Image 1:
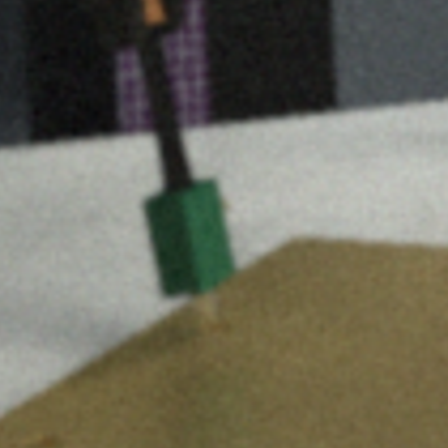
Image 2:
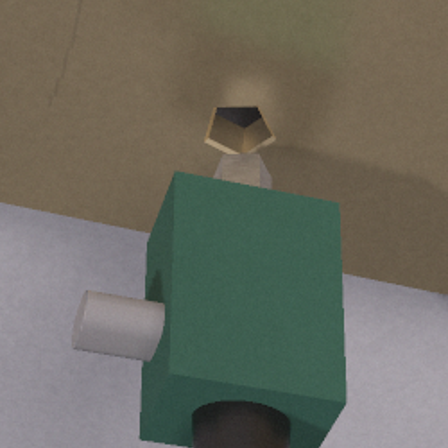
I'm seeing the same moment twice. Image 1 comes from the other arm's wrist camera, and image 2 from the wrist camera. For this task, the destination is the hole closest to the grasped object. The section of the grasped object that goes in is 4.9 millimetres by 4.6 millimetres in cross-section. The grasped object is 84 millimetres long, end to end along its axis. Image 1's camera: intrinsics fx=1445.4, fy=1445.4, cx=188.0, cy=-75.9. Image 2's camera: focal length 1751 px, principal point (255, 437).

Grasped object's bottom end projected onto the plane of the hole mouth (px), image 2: (243, 148)
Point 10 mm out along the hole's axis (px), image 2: (232, 212)
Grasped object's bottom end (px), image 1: (205, 313)
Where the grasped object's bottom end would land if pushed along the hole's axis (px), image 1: (206, 327)
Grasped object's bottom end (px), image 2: (241, 169)
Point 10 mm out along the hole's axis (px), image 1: (212, 275)
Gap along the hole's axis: 2.7 mm
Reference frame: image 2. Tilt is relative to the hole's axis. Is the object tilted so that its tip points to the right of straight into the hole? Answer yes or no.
no
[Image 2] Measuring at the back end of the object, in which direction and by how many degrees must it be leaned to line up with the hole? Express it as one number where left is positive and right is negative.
+3°
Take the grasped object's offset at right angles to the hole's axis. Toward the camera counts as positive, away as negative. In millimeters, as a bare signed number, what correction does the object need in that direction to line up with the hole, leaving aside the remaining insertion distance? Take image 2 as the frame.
1.7
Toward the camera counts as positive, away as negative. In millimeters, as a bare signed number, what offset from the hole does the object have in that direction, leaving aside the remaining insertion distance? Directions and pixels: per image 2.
-1.7
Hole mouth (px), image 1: (215, 326)
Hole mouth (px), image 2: (239, 131)
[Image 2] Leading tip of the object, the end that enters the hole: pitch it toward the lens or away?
Away
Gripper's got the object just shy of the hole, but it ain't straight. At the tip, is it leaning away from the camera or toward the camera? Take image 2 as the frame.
Toward
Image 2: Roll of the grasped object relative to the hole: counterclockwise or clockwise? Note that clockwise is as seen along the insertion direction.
Clockwise
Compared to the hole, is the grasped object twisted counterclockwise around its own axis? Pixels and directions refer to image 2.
No
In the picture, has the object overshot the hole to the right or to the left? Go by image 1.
It has overshot to the left.
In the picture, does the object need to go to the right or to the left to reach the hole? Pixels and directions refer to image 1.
It needs to go to the right.
